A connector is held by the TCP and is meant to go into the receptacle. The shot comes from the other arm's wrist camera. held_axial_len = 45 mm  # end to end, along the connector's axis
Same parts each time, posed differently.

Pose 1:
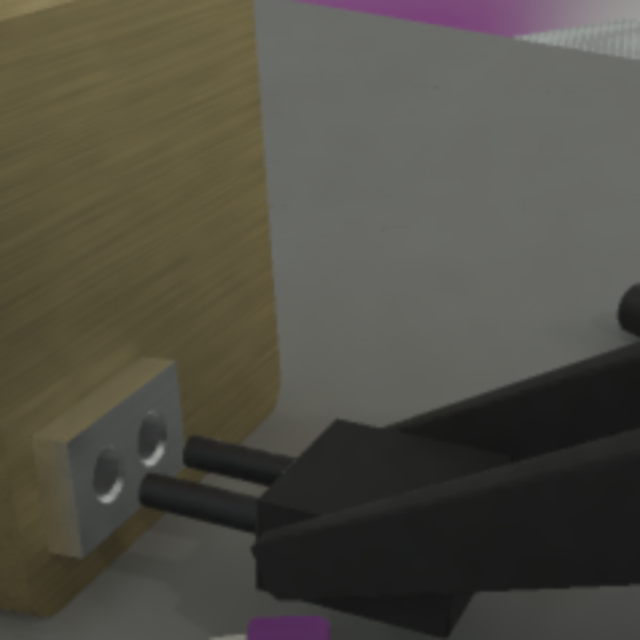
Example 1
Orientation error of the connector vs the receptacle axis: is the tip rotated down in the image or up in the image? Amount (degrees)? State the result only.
Up, 5 deg
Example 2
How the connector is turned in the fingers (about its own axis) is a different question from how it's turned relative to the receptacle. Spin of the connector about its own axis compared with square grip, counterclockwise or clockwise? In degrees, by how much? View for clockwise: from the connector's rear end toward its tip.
0 deg
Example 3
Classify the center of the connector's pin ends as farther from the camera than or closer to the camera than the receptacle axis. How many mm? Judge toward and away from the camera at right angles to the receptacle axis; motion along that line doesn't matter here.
Closer, 6.3 mm
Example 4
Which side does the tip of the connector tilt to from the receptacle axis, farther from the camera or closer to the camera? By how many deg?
Closer, 2 deg

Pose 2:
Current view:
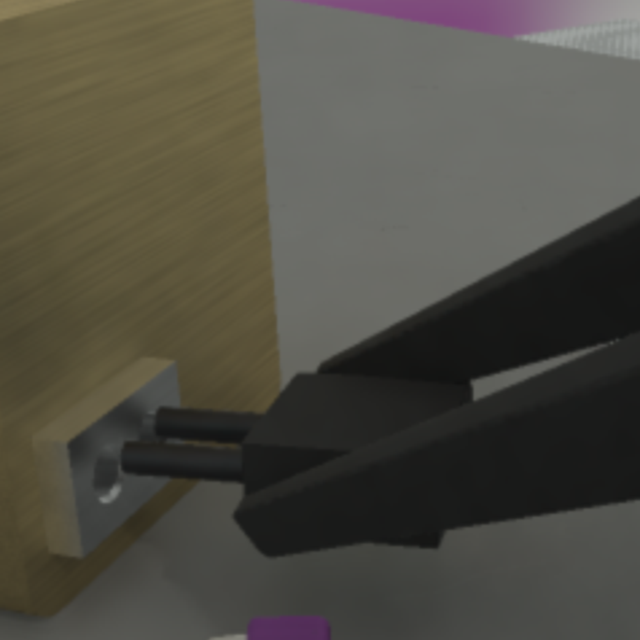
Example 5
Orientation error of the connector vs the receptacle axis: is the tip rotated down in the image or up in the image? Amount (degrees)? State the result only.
Down, 4 deg
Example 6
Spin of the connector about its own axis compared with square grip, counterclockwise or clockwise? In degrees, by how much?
Clockwise, 14 deg
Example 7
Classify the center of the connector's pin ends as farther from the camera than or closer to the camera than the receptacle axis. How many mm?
Closer, 2.2 mm
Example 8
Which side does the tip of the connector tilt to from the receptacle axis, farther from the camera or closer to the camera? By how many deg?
Closer, 6 deg

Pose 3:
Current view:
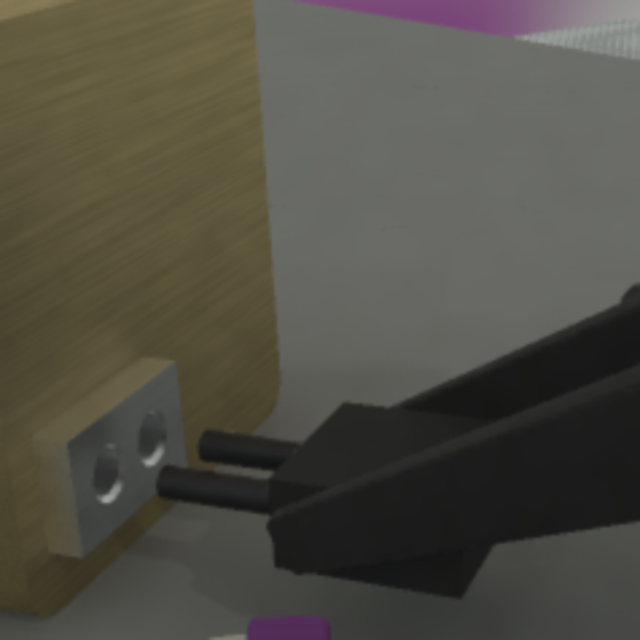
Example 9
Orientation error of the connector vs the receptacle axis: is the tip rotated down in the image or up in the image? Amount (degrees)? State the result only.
0 deg
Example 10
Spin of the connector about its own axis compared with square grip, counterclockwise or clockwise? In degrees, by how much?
0 deg
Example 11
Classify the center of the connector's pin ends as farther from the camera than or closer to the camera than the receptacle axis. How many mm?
0.0 mm
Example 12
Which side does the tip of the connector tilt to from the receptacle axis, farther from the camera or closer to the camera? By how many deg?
0 deg

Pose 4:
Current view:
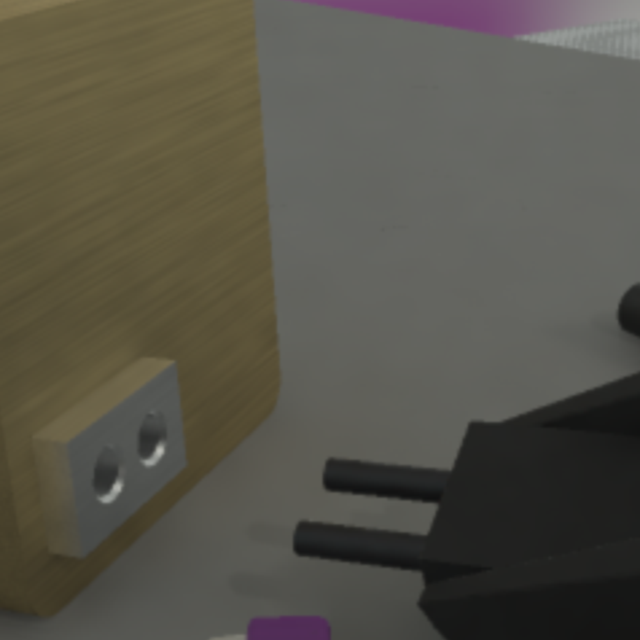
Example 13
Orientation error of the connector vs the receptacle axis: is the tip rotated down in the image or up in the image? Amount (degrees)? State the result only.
Down, 2 deg
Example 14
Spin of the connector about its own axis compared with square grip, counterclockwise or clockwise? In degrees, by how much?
0 deg
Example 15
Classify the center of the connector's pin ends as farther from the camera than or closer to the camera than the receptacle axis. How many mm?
Closer, 2.0 mm
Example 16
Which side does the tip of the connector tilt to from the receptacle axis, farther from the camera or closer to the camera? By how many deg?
Closer, 1 deg

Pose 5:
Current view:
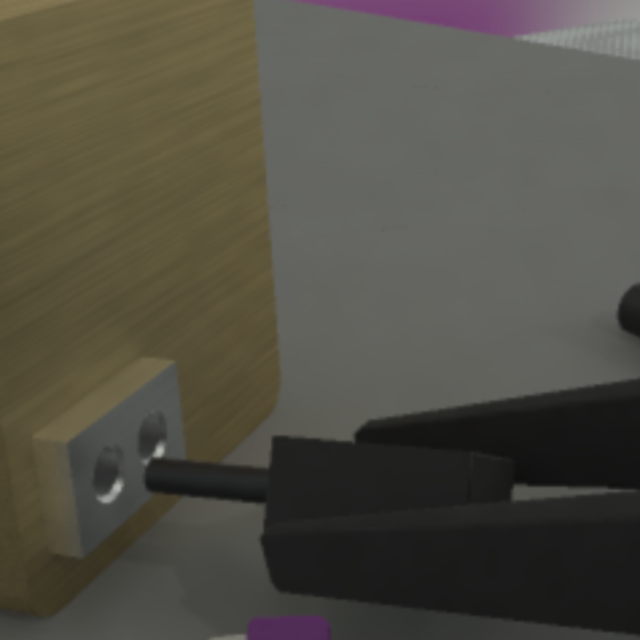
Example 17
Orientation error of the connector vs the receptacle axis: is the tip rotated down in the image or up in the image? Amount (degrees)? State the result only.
Down, 3 deg
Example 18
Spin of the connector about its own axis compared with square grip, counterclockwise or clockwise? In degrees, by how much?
Clockwise, 28 deg
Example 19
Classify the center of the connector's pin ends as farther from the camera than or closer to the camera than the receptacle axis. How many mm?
Closer, 5.3 mm
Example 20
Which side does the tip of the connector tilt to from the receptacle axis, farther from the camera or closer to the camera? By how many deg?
Closer, 2 deg

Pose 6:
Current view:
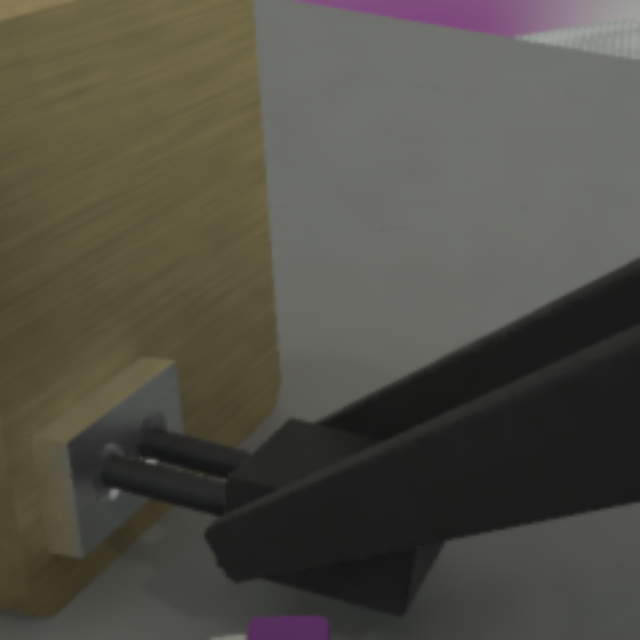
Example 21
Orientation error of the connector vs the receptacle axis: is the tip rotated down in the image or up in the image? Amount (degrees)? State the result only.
Up, 6 deg
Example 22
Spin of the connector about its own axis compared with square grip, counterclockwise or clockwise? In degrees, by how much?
Clockwise, 8 deg
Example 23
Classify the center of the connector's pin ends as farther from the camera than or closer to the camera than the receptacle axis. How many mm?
Closer, 3.2 mm
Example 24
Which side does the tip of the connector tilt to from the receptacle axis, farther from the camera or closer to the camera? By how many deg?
Closer, 9 deg

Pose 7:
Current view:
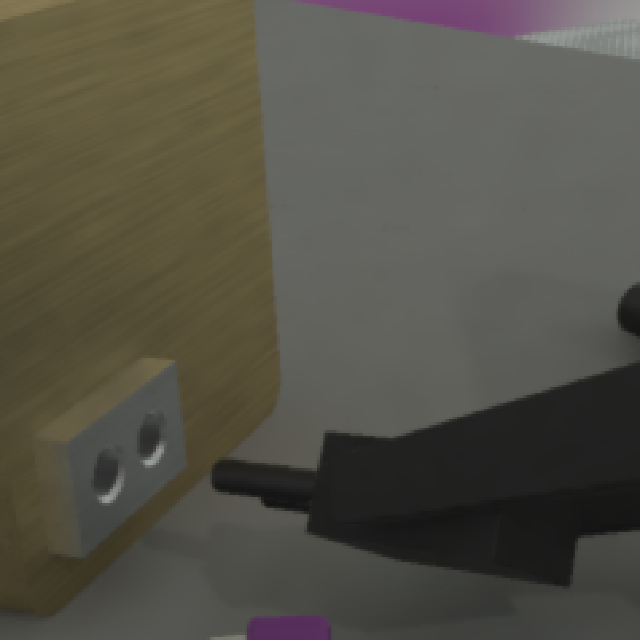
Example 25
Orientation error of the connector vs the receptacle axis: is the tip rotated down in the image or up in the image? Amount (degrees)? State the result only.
Down, 1 deg
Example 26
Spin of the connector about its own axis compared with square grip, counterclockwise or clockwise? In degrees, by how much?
0 deg
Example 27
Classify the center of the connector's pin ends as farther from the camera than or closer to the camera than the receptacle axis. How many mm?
Farther, 0.9 mm
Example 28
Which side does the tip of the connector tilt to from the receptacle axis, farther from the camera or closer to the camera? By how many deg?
Farther, 10 deg
